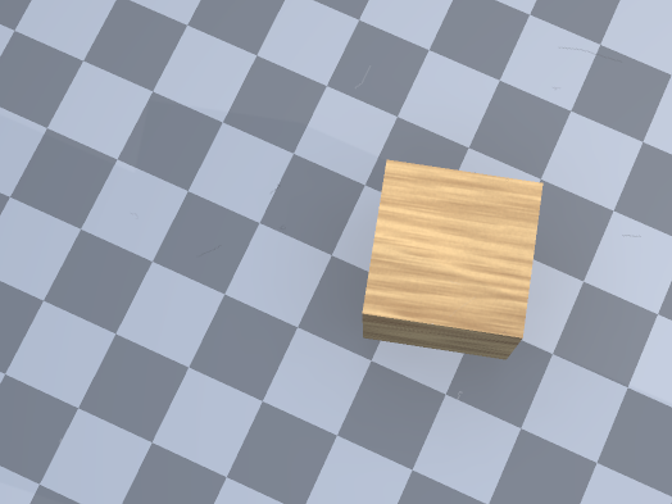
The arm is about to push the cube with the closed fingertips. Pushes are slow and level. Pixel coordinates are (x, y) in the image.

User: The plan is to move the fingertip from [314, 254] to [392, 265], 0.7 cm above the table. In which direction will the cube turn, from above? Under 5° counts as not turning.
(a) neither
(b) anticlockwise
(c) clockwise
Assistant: a
